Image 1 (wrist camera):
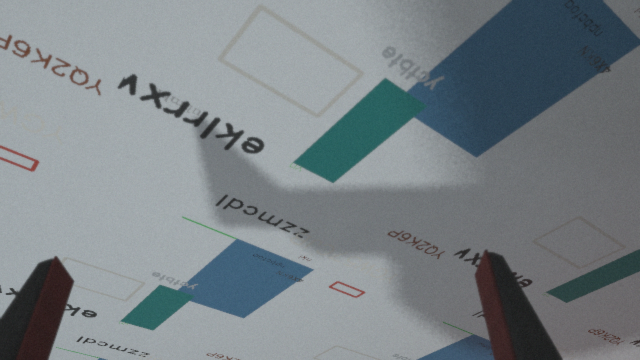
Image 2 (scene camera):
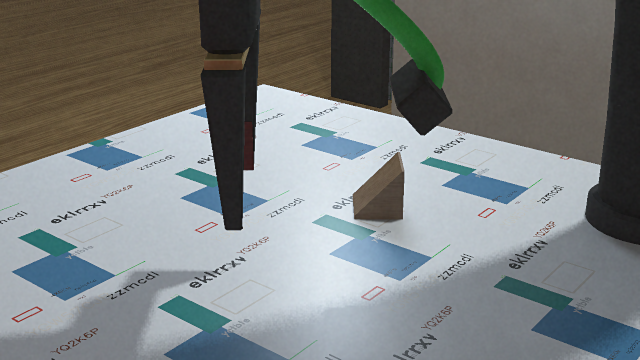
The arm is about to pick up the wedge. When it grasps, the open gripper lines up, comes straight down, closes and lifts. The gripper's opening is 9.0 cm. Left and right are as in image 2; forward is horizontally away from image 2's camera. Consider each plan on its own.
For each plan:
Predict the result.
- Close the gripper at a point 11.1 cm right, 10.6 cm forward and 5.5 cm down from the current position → A finger hits the wedge on the way in.
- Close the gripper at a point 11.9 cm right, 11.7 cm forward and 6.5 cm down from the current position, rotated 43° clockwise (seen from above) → A finger catches its edge, and pushes it aside.
